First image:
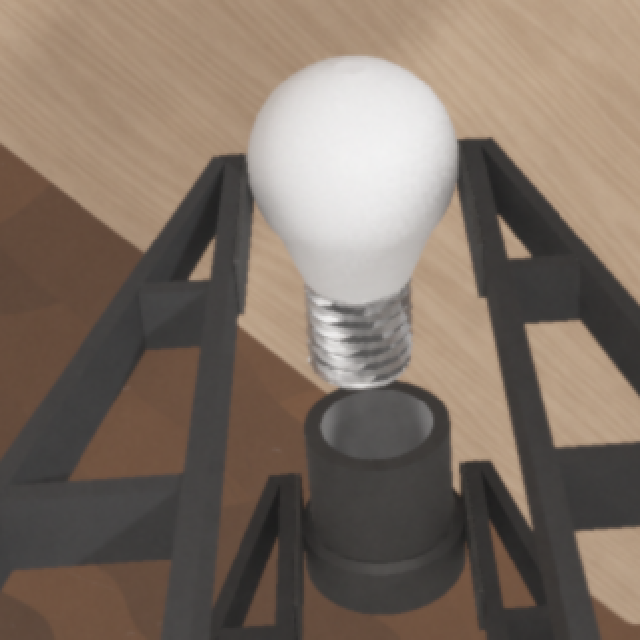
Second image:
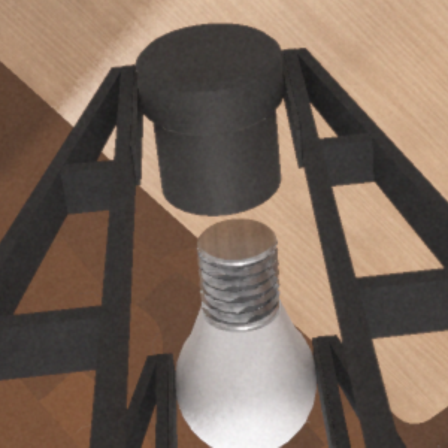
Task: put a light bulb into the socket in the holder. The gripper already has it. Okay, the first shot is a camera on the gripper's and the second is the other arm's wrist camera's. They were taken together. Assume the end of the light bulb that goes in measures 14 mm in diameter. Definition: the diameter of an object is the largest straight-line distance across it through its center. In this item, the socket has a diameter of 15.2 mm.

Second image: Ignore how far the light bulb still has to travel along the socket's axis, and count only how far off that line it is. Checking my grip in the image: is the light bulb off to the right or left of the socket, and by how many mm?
Right, 2 mm
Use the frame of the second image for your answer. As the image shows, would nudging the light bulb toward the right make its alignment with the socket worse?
Yes
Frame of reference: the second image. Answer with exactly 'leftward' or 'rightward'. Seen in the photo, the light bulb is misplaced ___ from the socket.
rightward
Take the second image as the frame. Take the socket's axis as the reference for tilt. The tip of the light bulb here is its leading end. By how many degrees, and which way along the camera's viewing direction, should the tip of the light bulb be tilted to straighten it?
3.1° toward the camera
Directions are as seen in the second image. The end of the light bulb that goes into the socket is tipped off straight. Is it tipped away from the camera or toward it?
away
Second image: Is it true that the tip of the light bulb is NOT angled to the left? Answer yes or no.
yes
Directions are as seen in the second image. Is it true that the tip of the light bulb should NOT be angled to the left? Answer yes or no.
no
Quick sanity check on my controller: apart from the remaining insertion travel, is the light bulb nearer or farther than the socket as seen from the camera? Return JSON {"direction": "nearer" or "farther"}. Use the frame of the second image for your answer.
{"direction": "nearer"}
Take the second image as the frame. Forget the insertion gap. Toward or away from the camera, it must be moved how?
Away from the camera
